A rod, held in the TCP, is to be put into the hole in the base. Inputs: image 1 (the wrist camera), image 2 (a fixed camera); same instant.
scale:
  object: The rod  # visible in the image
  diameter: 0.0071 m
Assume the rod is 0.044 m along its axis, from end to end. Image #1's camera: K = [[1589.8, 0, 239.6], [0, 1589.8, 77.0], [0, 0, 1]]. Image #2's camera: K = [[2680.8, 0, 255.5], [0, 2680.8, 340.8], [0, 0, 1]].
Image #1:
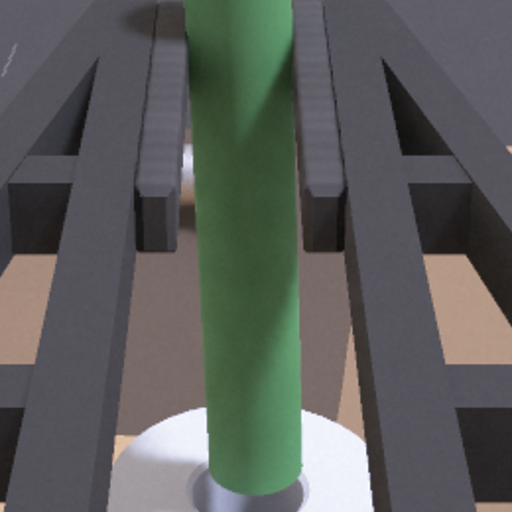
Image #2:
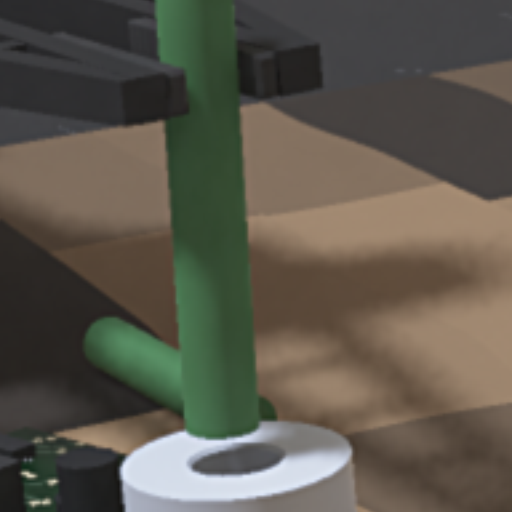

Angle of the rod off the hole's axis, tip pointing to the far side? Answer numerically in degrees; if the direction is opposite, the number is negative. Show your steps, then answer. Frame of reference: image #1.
If it were straight, the rod would be seen about 52° from end-on
It's seen about 52° from end-on
Its rear end leans 52 - 52 = 0°
=> 0

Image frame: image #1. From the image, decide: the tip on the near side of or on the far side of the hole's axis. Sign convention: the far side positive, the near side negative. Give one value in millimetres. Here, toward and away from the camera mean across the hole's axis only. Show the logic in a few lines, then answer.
Image #1: tip at (255, 465), hole at (247, 488)
Image #2: tip at (222, 427), hole at (236, 459)
Let g be the gap along the axis, d the offset away from image #1's camera, and s the offset to the right in image #1
s ≈ 0.6 mm
In image #1 it looks 1.7 mm out along the axis: 0.78 g + 0.63 d = 1.7
In image #2 it looks 3.1 mm out along the axis: 0.94 g - 0.3 d - 0.14 s = 3.1
Solving: g = 3.0 mm, d = -1.1 mm
=> -1.1

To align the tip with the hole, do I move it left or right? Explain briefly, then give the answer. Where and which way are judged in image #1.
Tip at (255, 465), hole at (247, 488)
Gap along the axis ≈ 3.0 mm
Pushed straight in, it lands at (255, 497)
Its miss has a component of 7.8 px right
Scale that way ≈ 13.02 px/mm
Offset = 7.8 / 13.02 = 0.6 mm
=> Left

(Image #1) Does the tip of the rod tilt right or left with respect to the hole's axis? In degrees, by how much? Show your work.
Tip at (255, 465)
30 mm back along its center line: (242, 106)
If it were straight, that would be at (257, 106)
The difference has a component of 15.6 px left
At about 14.69 px/mm, that's 15.6 / 14.69 = 1.1 mm
Its rear end leans asin(1.1 / 30) = 2° that way, so its tip points right
=> Right, 2 deg
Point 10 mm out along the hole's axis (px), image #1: (248, 380)
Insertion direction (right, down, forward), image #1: [0.00, 0.91, 0.41]
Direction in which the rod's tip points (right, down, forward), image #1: [0.04, 0.91, 0.41]
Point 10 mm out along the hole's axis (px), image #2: (226, 359)
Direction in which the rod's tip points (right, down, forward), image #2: [0.06, 0.96, 0.28]
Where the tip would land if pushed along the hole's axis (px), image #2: (225, 457)

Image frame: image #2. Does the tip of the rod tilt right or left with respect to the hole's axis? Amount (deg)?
Left, 2 deg

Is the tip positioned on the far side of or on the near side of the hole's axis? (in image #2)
Far side

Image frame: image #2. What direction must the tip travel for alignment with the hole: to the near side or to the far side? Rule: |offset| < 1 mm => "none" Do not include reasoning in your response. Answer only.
none

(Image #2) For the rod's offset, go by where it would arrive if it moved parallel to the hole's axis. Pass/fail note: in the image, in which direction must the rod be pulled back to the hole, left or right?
Right
